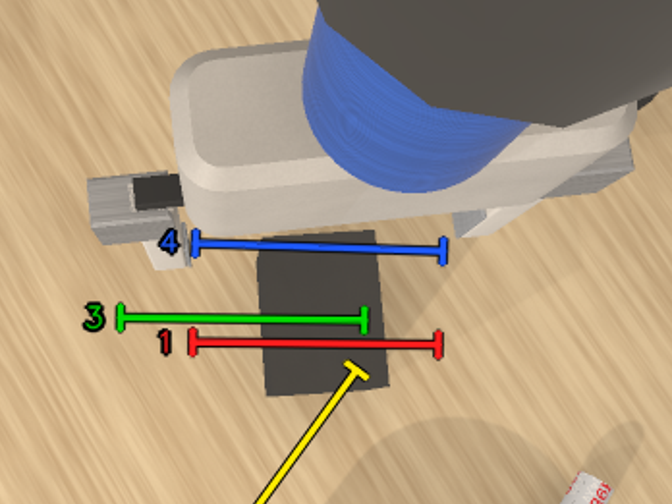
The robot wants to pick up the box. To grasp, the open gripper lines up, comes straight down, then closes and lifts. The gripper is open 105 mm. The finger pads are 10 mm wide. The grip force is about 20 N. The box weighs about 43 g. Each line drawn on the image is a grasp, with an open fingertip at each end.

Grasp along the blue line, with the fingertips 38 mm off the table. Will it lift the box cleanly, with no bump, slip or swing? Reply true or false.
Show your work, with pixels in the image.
Open fingertips: (195, 243) and (443, 251)
Way in: clear.
The fingers overlap it by 23 mm from their tips.
Width at the pads: 45 mm
Once gripped, the pads press on it head-on.
Weight: about 43 g
Center of mass: (316, 319), 30 mm horizontally from the middle of where it's gripped
The pads can hold that.
Answer: true
